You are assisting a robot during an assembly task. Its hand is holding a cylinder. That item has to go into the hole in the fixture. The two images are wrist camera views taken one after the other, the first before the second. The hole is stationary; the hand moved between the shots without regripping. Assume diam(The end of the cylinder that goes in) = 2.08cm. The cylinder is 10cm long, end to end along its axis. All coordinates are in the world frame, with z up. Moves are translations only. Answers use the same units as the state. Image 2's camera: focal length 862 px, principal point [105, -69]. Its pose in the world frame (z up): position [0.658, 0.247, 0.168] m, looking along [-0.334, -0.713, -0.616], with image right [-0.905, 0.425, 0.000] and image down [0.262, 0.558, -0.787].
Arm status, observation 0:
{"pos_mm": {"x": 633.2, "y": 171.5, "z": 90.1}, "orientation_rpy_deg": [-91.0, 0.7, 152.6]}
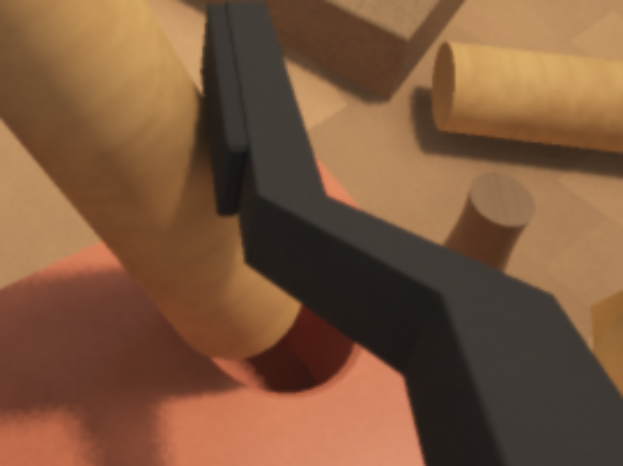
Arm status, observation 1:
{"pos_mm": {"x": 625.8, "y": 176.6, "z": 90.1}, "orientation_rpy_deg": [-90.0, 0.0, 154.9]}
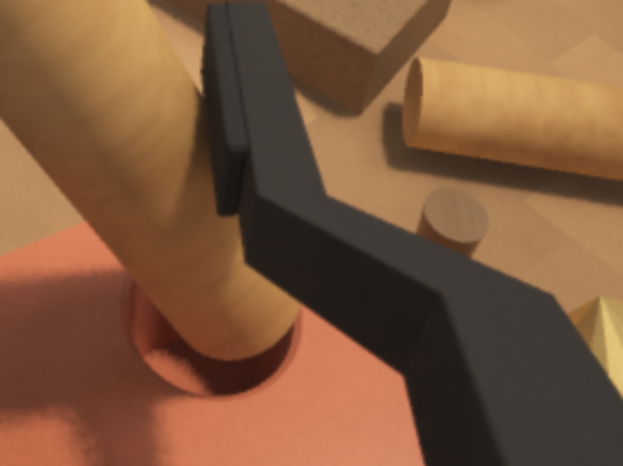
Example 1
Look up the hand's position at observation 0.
{"x": 633.2, "y": 171.5, "z": 90.1}
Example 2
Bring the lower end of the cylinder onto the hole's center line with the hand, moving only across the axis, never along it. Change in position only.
{"x": 1.8, "y": -2.7, "z": 0.0}
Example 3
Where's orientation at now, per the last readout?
[-90.0, 0.0, 154.9]
